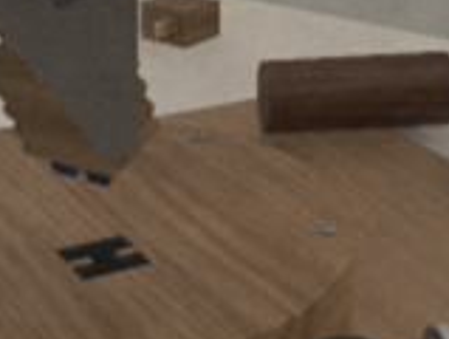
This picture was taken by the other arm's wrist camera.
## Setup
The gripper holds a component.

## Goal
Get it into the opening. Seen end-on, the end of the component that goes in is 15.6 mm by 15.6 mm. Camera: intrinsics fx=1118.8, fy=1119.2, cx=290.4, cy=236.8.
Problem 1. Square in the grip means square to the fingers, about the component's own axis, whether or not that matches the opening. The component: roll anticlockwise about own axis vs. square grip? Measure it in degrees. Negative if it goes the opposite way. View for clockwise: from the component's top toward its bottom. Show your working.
Across its bottom, its midline runs from (81, 180) to (119, 139)
Square in the fingers, that would run from (73, 175) to (128, 144)
So it's rolled about 27° anticlockwise
Answer: +27
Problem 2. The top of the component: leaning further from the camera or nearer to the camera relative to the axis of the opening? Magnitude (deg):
Nearer, 16 deg
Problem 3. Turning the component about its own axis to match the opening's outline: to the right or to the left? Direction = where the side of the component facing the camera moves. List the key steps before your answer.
Across its bottom, its midline runs from (81, 180) to (119, 139)
Matched to the opening, that would run from (73, 175) to (128, 144)
So it's rolled about 27° to the right
Answer: Left
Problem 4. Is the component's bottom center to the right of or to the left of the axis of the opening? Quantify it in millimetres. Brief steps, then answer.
Bottom at (100, 159), opening at (103, 256)
Gap along the axis ≈ 24.4 mm
Pushed straight in, it lands at (106, 252)
Its miss has a component of 3.4 px to the right
Scale that way ≈ 4.19 px/mm
Offset = 3.4 / 4.19 = 0.8 mm
Answer: Right, 0.8 mm
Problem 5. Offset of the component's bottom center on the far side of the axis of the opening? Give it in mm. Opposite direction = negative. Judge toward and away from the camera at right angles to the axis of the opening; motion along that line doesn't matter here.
+2.1
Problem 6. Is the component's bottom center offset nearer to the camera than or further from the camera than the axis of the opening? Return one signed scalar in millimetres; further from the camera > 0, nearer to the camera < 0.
+2.1
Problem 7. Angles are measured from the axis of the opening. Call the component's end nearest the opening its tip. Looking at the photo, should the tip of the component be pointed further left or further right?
It should be pointed further left.
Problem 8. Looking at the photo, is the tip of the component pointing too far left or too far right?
It's pointing too far right.
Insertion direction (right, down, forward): [-0.02, 0.89, 0.45]
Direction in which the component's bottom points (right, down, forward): [0.20, 0.70, 0.69]
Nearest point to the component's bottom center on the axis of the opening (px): (97, 163)
